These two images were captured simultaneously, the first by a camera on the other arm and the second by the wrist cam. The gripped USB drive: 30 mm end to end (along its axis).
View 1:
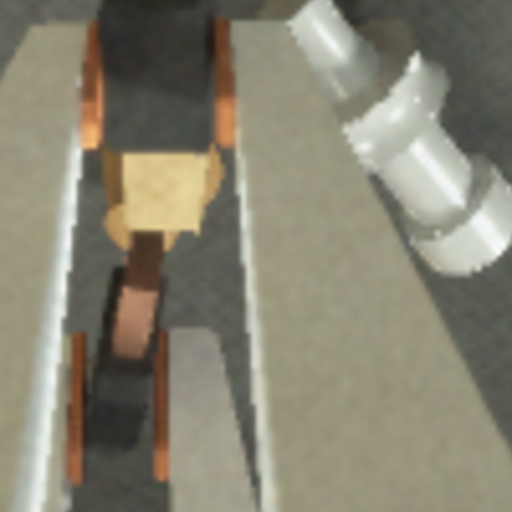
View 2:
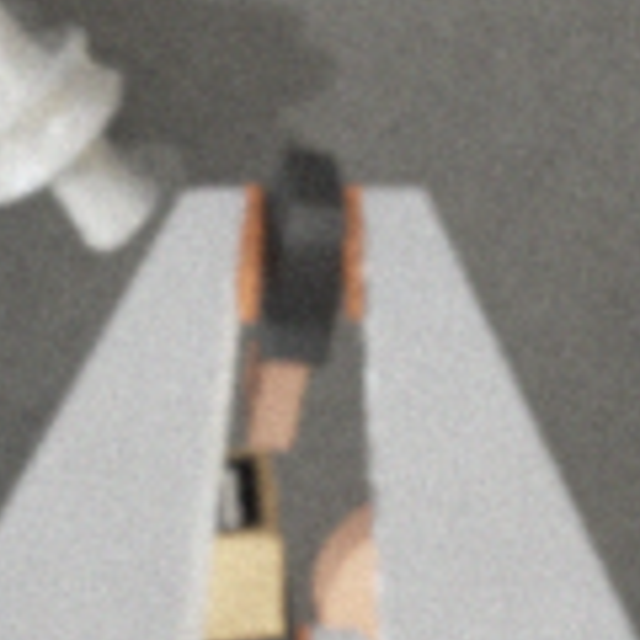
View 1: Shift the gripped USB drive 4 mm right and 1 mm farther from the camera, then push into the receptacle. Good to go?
Not yet. Swing the gripped USB drive's rear end 11° right, pivoting on its leading end. Then make that move, and guide it straight in.
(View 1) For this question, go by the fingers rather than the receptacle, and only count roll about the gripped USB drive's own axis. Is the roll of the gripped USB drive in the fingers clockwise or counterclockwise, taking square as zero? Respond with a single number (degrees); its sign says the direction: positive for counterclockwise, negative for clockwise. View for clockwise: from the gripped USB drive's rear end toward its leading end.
7
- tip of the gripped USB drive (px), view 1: [146, 254]
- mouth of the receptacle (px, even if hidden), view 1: [170, 184]
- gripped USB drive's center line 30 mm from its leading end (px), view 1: [113, 410]
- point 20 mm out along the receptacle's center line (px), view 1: [175, 299]
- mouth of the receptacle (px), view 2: [237, 492]
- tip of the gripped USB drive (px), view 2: [265, 415]
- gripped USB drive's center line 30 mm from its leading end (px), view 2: [315, 177]
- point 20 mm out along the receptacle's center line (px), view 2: [233, 340]
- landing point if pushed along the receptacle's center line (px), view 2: [266, 496]
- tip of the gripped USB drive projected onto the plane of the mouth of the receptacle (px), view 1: [142, 190]
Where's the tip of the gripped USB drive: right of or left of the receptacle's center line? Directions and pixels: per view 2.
right
